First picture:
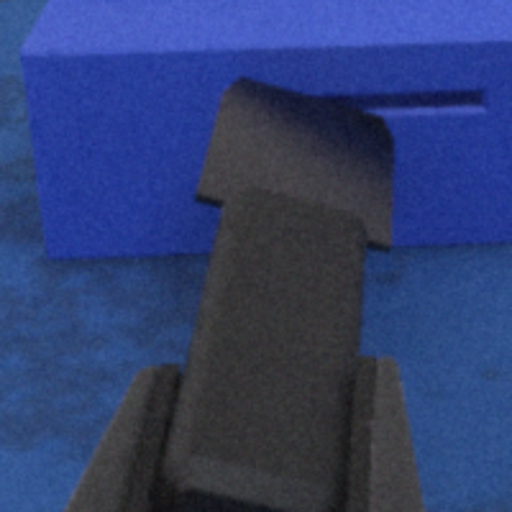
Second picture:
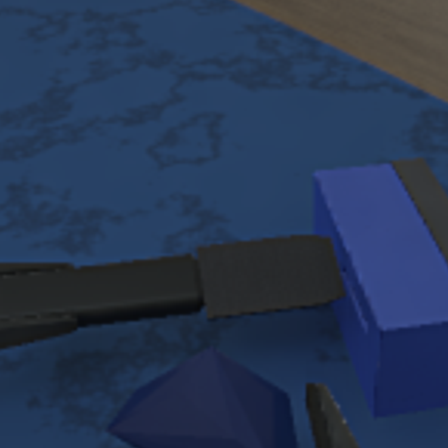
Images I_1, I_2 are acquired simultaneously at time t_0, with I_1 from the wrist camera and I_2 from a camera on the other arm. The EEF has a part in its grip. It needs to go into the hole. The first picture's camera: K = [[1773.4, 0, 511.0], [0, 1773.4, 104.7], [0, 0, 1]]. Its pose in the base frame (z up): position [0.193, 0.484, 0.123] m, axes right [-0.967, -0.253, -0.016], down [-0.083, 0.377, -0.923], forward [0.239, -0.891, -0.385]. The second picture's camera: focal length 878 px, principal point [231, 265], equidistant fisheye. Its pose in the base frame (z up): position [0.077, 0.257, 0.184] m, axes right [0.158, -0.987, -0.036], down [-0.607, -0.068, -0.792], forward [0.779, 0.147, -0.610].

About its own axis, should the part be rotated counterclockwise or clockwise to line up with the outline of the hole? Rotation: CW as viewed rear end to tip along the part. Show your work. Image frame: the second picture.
Across its tip, its midline runs from [331, 238] to [345, 295]
Matched to the hole, that would run from [330, 245] to [346, 287]
So it's rolled about 19° clockwise
Final answer: counterclockwise
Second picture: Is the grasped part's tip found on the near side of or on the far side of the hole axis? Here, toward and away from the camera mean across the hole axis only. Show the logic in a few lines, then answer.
The second picture: tip at [338, 266], hole at [353, 295]
The first picture: tip at [311, 97], hole at [393, 103]
Let g be the gap along the axis, d the offset away from the second picture's camera, and s the offset downward in the second picture
s ≈ -9.0 mm
In the second picture it looks 3.3 mm out along the axis: 0.97 g + 0.23 d = 3.3
In the first picture it looks -11.8 mm across the axis (right is positive): -0.72 d + 0.69 s = -11.8
Solving: g = 1.6 mm, d = 7.8 mm
Final answer: far side
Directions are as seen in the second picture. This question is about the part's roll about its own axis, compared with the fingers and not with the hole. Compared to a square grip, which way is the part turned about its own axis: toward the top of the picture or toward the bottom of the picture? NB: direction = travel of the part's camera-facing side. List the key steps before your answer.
Across its tip, its midline runs from [331, 238] to [345, 295]
Square in the fingers, that would run from [330, 245] to [346, 287]
So it's rolled about 19° toward the bottom of the picture
Final answer: down
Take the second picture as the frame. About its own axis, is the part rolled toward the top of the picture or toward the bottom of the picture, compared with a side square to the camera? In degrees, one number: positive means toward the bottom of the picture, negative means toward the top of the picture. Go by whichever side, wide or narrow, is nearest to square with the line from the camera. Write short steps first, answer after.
Across its tip, its midline runs from [331, 238] to [345, 295]
Square to the camera, that would run from [334, 231] to [342, 300]
So it's rolled about 32° toward the top of the picture
Final answer: -32
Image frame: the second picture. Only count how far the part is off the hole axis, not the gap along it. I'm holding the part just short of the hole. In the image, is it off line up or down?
up
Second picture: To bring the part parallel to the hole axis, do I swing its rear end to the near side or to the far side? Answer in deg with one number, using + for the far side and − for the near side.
0
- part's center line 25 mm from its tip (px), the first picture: [300, 170]
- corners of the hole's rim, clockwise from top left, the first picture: [303, 99], [481, 93], [482, 107], [304, 113]
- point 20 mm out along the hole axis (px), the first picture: [391, 160]
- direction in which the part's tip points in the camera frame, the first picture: [-0.05, -0.38, 0.92]
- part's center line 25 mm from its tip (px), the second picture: [254, 276]
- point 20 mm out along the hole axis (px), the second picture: [284, 304]
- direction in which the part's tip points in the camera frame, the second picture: [0.99, -0.12, 0.09]
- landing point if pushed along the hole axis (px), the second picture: [343, 265]
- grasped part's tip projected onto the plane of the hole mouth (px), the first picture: [312, 93]
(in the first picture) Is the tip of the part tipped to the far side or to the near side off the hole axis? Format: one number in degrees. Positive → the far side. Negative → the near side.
0
